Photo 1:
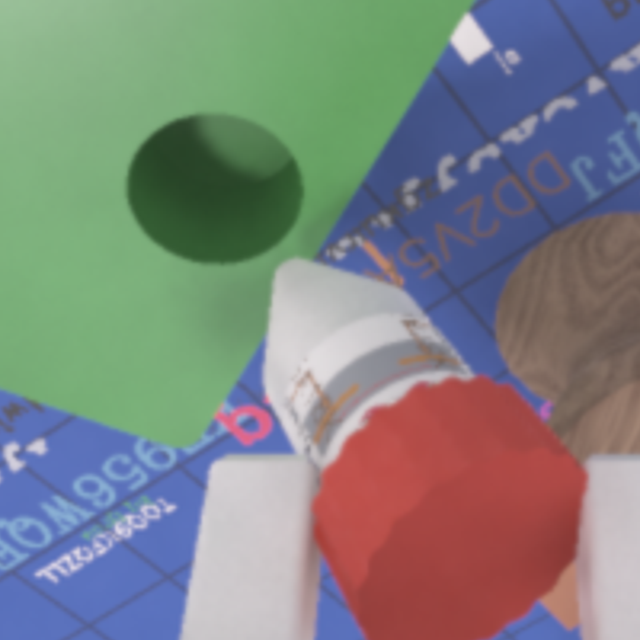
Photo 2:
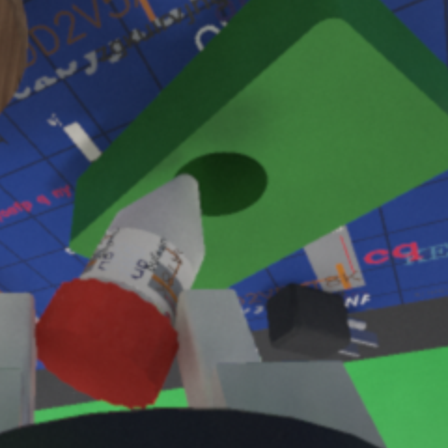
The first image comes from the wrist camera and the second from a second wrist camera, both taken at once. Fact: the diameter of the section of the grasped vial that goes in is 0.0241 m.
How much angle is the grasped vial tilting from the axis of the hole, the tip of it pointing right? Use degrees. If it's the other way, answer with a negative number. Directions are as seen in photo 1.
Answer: -21
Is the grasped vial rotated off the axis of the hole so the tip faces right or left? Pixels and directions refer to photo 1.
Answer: left
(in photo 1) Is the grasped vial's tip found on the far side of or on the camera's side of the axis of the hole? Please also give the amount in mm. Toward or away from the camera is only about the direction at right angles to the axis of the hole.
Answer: far side, 8.4 mm
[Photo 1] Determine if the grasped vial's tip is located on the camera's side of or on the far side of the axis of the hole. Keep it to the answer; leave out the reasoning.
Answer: far side
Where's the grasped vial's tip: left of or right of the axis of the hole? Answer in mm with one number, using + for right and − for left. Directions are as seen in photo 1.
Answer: 13.1
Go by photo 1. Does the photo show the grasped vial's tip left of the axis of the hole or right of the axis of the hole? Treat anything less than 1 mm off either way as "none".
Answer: right
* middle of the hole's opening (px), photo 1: [216, 191]
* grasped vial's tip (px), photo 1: [293, 274]
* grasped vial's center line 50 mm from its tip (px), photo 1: [438, 493]
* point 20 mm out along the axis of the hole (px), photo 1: [204, 260]
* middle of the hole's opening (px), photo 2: [218, 186]
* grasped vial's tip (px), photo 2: [186, 183]
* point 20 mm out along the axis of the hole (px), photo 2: [221, 241]
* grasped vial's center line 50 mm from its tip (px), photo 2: [111, 331]
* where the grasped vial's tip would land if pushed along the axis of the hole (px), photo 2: [186, 157]
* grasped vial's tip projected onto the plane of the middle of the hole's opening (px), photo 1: [293, 242]
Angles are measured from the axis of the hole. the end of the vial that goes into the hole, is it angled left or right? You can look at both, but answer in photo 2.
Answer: right
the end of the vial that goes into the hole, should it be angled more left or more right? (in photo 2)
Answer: left
